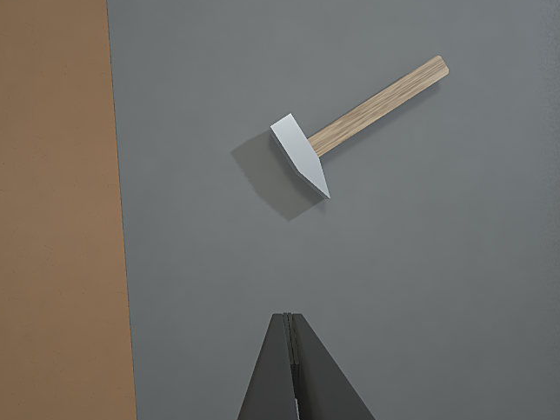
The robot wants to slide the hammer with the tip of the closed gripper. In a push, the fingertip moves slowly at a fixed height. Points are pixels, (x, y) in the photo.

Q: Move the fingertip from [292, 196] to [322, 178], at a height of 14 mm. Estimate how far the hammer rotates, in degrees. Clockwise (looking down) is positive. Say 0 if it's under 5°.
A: -23

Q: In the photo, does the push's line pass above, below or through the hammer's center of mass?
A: Below it

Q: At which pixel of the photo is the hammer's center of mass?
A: [306, 149]

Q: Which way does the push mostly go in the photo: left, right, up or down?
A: right
